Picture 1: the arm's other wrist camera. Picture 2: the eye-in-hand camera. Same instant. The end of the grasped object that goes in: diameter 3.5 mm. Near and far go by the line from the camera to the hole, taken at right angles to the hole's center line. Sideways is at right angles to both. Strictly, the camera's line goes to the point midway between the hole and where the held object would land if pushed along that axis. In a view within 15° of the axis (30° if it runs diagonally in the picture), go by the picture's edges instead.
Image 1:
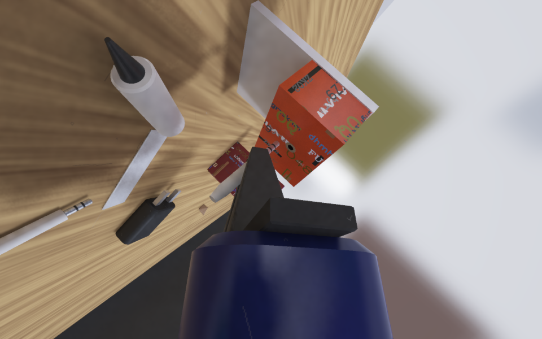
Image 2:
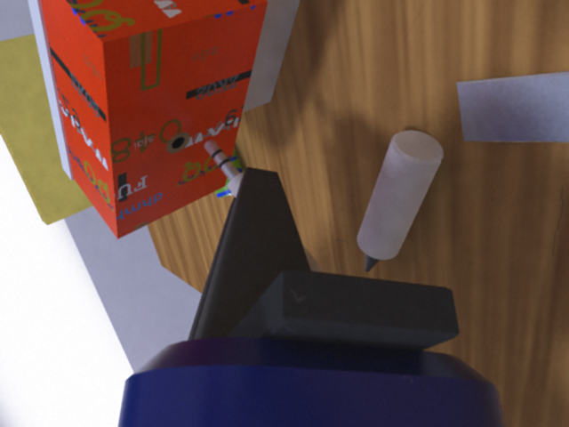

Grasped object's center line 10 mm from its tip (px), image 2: [228, 168]
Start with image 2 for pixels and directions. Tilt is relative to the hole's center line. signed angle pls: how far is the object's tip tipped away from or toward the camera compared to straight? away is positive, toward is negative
-6.6°
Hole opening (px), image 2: [178, 142]
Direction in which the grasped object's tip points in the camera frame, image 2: [-0.61, -0.77, 0.20]
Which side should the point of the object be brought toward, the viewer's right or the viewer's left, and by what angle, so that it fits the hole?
The viewer's left, 3.5°
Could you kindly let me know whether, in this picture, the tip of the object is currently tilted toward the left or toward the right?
The tip is tilted toward the right.
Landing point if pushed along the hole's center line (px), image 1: [281, 139]
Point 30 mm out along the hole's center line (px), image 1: [257, 180]
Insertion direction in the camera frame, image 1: [0.65, -0.64, 0.42]
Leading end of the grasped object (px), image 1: [277, 142]
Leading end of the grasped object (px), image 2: [208, 142]
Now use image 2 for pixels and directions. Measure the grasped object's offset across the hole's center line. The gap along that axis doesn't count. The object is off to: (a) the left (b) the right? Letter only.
b
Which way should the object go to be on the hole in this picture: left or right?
left
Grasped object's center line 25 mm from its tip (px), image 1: [250, 166]
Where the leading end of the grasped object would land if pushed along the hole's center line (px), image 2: [200, 134]
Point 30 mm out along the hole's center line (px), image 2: [244, 220]
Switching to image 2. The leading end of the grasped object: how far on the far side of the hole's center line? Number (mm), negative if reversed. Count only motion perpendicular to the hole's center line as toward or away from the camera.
4.0
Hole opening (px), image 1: [290, 147]
